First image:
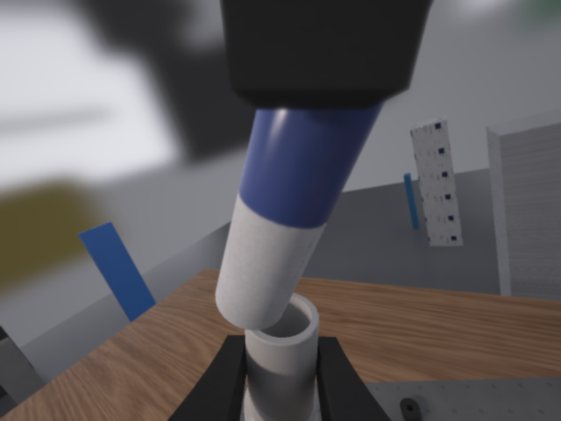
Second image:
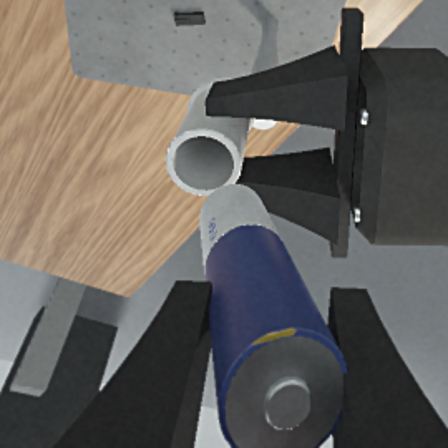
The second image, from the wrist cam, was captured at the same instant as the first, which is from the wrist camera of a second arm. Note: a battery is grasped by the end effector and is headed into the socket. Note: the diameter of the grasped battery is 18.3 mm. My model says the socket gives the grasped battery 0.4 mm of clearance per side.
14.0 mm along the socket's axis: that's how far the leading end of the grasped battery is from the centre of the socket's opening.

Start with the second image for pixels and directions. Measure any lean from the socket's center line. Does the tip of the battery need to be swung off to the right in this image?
Yes.
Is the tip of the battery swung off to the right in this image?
No.
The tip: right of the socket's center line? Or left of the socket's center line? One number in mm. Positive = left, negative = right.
-12.2
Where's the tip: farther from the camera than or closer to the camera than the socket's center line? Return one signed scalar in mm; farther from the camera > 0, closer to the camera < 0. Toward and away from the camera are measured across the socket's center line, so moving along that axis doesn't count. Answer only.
+5.0
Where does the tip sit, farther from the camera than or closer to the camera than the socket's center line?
Farther
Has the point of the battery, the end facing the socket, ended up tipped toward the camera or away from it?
Away from it
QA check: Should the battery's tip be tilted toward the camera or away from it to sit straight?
The tip should be tilted 20° toward the camera.
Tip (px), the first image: x=251, y=296
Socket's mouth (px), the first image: x=281, y=313
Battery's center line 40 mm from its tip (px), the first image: x=303, y=147
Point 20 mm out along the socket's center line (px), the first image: x=282, y=256
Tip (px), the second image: x=232, y=215
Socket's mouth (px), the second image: x=203, y=163
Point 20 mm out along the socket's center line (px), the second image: x=188, y=204
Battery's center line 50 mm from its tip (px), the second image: x=265, y=327
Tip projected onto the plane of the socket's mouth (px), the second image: x=237, y=186
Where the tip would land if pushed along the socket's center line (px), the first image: x=252, y=340
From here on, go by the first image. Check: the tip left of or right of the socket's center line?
Left
